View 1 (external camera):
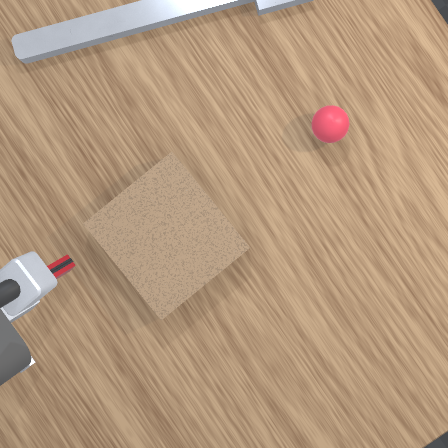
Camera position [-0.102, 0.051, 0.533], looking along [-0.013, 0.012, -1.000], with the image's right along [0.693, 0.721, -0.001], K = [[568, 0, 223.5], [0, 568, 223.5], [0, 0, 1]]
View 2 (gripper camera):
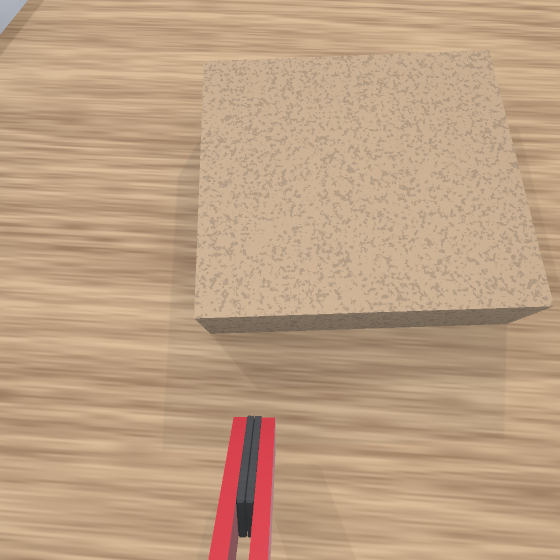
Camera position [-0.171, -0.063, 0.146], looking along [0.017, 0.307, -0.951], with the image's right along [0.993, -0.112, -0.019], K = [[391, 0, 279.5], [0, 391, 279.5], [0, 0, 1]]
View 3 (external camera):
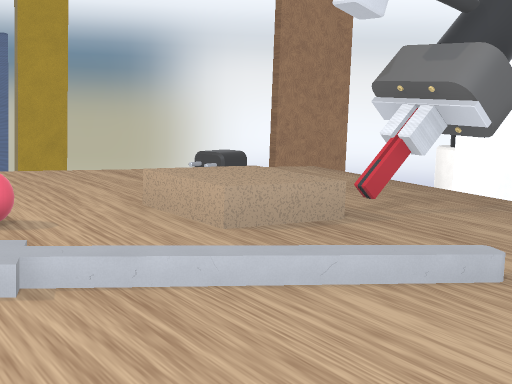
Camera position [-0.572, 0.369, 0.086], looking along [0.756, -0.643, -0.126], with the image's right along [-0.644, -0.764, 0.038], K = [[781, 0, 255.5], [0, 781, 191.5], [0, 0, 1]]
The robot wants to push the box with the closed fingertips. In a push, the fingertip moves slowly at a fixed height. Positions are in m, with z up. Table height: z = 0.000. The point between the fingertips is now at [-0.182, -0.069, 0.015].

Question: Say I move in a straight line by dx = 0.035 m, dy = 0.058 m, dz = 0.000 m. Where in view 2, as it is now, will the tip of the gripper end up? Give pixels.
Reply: [338, 248]

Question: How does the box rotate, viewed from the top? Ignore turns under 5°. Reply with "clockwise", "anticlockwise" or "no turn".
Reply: no turn

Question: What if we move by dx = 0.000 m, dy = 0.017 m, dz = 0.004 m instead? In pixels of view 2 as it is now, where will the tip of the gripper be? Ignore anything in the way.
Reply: [250, 375]

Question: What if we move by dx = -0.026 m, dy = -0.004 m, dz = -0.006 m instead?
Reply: [177, 454]

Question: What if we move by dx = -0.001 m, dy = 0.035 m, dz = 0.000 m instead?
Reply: [244, 321]
